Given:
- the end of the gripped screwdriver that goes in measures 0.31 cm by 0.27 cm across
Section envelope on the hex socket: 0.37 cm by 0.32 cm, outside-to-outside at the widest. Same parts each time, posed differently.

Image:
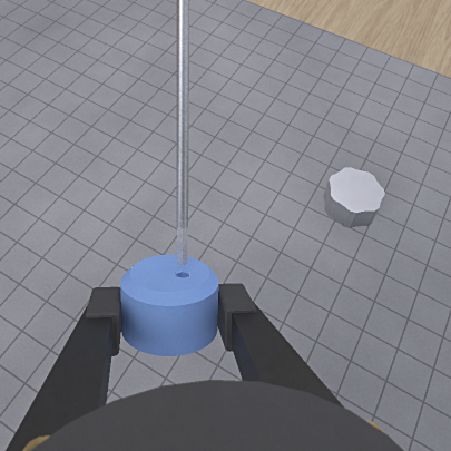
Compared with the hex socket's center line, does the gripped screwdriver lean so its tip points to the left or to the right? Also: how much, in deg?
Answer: 0°
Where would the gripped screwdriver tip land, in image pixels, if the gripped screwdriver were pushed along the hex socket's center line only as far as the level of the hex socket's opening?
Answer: (182, 270)
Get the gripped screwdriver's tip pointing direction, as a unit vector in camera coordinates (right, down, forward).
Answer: [-0.01, 0.98, 0.18]

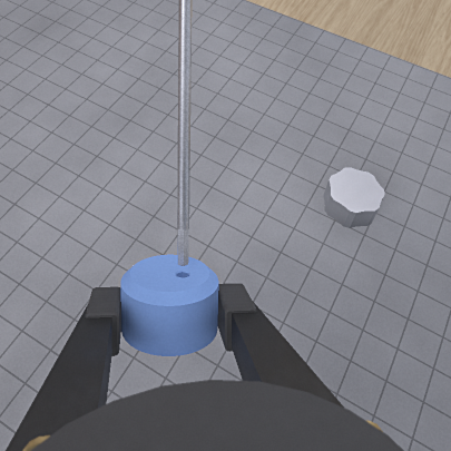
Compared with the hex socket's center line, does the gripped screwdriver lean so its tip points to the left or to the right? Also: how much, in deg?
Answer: 0°
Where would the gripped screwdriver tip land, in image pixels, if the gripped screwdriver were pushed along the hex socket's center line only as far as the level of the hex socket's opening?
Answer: (182, 273)
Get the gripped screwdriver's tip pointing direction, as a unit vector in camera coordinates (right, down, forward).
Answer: [-0.01, 0.98, 0.21]

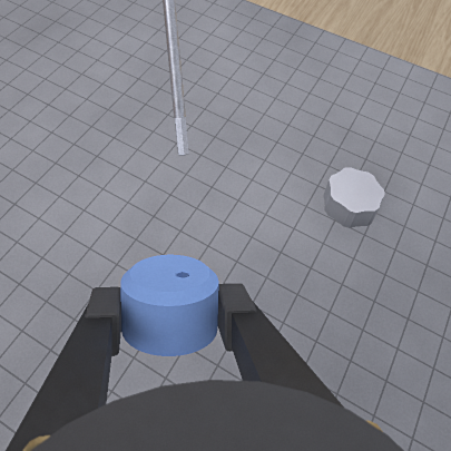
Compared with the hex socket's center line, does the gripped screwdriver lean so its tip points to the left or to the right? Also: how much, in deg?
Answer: Right, 6°
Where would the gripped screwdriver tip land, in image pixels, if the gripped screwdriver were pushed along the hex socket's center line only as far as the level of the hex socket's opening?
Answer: (182, 259)
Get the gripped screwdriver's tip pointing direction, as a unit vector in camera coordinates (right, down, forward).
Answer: [0.09, 0.98, 0.19]

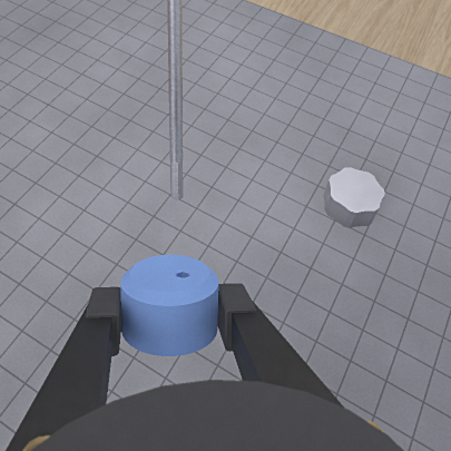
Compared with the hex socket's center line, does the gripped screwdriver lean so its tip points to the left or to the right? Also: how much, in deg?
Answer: Right, 1°
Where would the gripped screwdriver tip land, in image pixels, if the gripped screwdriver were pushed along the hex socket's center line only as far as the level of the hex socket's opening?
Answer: (176, 281)
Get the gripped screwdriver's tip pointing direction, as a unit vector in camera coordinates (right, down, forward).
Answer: [0.00, 0.94, 0.35]

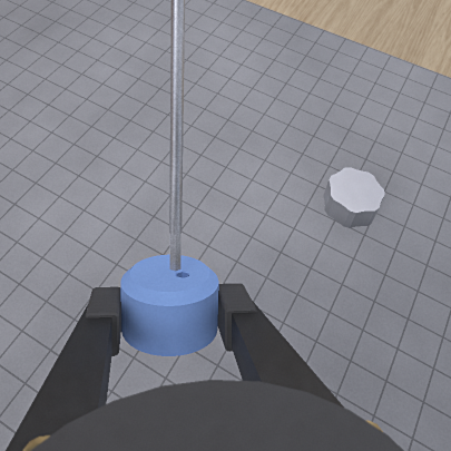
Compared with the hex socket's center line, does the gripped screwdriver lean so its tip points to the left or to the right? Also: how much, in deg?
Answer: 0°
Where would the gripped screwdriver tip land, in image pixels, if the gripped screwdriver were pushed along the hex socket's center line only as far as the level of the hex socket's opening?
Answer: (175, 279)
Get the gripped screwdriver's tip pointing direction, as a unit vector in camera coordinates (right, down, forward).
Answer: [-0.02, 0.97, 0.25]

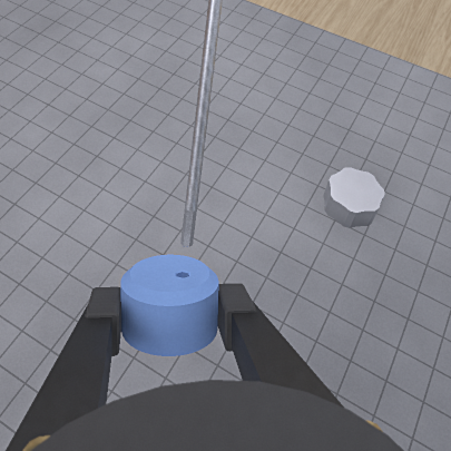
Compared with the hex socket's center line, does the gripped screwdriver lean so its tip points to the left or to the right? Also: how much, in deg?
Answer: Left, 6°
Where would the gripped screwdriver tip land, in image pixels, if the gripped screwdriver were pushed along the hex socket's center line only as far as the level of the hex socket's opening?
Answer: (186, 277)
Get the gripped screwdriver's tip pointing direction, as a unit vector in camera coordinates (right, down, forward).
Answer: [-0.11, 0.96, 0.26]

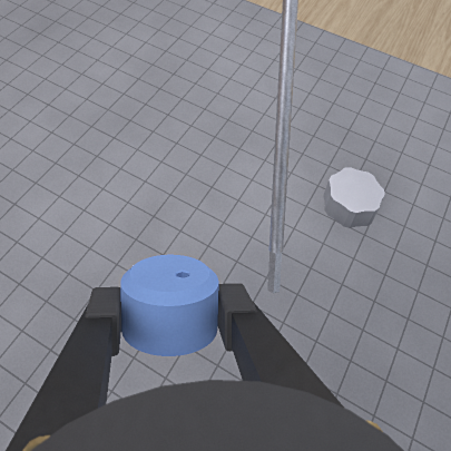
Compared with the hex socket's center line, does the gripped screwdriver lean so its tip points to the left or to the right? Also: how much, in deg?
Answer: 0°
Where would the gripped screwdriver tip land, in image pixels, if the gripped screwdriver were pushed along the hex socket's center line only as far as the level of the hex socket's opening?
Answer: (272, 310)
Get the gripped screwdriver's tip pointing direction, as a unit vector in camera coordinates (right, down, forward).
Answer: [-0.02, 0.97, 0.25]

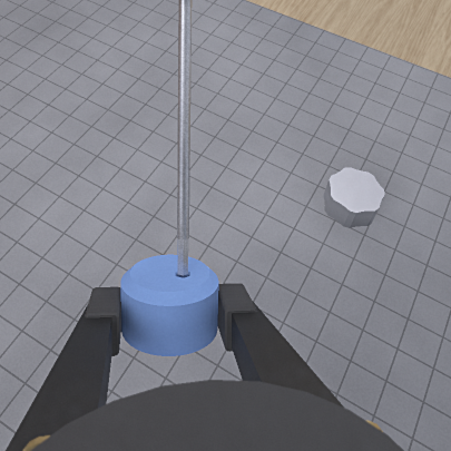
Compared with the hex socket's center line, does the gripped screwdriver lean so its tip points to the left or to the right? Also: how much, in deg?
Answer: 0°
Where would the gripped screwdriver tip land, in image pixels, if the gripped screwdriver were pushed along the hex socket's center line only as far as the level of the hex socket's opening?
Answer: (182, 273)
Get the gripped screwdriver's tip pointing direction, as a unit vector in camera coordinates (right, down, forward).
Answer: [-0.01, 0.98, 0.21]
